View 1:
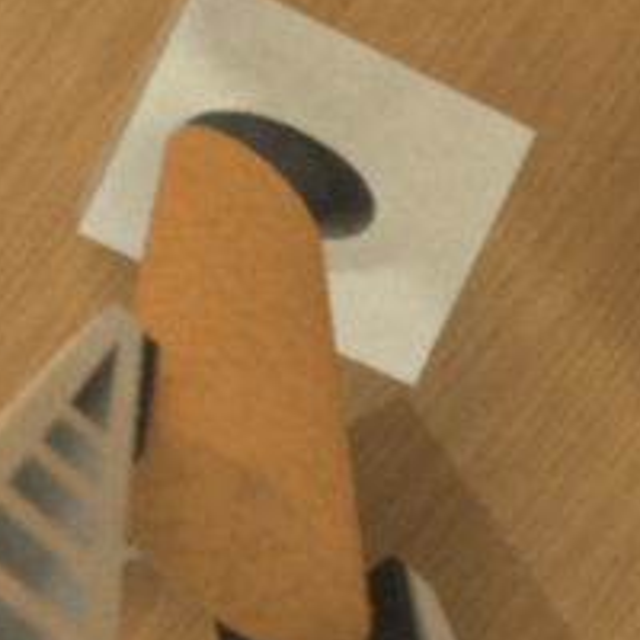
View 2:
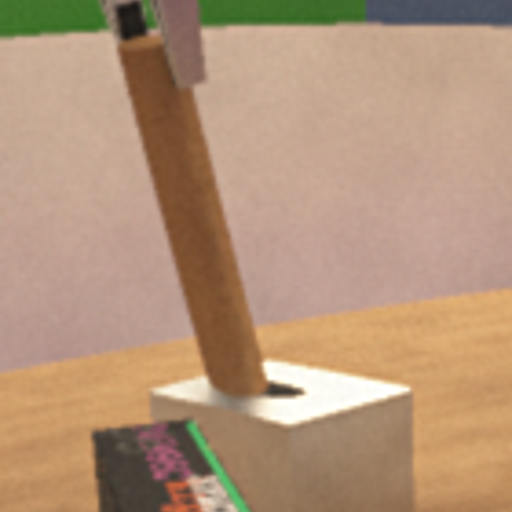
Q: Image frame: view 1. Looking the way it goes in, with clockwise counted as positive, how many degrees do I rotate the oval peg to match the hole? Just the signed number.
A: -19

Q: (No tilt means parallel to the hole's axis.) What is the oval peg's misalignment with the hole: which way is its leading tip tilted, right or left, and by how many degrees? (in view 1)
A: Right, 7 degrees

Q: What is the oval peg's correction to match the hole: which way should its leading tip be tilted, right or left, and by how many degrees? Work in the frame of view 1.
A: Left, 7 degrees

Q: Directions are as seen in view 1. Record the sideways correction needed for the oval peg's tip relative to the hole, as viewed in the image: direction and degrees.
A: Left, 7°

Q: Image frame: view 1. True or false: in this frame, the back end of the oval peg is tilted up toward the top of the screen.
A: False

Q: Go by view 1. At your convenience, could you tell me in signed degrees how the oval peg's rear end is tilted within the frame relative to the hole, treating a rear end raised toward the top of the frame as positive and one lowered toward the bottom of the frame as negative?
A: -13°

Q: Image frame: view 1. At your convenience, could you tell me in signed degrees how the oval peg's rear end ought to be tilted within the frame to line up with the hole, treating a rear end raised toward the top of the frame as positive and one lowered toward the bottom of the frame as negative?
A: +13°

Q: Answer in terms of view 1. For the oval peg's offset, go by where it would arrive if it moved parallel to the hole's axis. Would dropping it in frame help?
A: No

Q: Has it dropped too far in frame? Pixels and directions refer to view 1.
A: Yes

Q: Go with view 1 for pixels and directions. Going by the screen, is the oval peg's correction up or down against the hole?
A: The correction is up on the screen.

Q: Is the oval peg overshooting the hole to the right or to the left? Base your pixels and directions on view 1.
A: left

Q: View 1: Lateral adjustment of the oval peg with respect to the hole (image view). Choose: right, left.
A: Right
